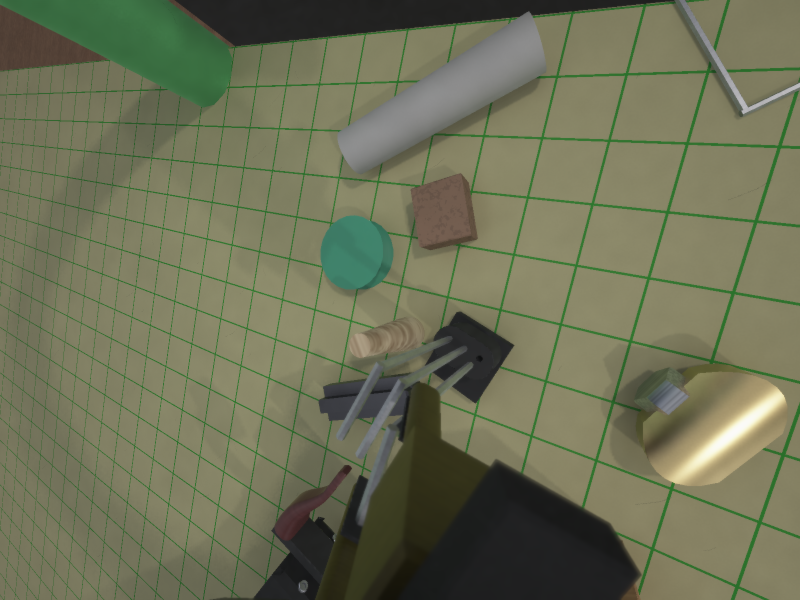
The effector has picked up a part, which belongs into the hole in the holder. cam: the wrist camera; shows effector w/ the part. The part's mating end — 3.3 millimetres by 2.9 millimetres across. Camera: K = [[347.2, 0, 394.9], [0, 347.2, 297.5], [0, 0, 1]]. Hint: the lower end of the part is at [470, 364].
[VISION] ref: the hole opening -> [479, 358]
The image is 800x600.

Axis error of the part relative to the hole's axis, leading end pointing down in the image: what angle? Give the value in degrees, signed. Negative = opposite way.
-2
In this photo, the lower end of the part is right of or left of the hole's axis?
left
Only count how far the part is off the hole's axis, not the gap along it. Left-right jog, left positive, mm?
-2 mm
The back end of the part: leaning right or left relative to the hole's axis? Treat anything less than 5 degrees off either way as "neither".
neither
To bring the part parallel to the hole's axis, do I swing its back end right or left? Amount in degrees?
right, 1 degree
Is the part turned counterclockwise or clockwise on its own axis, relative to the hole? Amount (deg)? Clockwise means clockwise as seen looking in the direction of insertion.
Can't tell exactly from this view: somewhere between 8 degrees clockwise and 28 degrees counterclockwise. A closer look or another angle would help.
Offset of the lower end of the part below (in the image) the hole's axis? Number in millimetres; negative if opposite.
1
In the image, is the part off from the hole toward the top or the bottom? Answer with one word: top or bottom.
bottom
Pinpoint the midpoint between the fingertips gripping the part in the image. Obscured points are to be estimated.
[394, 444]
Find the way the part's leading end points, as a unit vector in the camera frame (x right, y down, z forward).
[0.44, -0.04, 0.89]
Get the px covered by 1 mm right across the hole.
2.0
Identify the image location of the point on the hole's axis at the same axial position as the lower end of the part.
[474, 363]
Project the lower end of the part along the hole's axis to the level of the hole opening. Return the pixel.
[475, 360]
